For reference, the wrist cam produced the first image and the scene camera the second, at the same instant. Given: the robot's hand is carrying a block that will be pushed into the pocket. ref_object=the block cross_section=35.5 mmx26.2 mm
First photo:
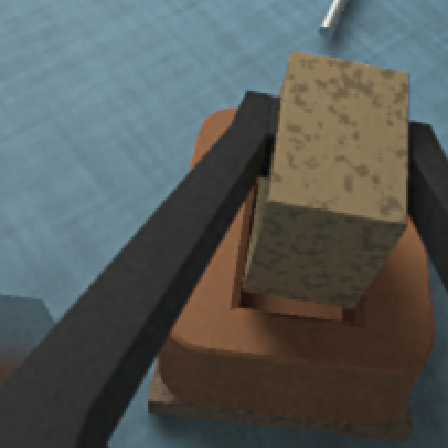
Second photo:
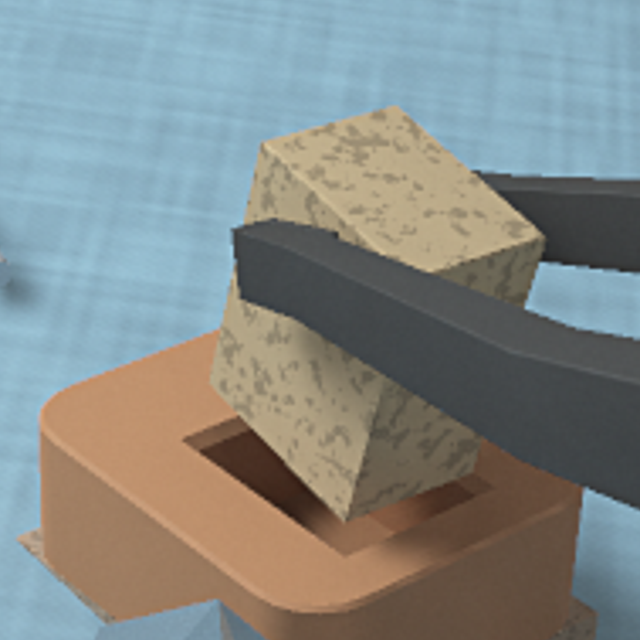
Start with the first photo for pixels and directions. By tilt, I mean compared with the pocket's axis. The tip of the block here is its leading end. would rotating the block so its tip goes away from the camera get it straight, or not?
no
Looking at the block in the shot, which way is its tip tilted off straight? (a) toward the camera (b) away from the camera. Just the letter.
b
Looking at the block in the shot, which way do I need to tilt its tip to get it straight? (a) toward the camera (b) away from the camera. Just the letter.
a
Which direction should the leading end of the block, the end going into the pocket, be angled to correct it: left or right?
right
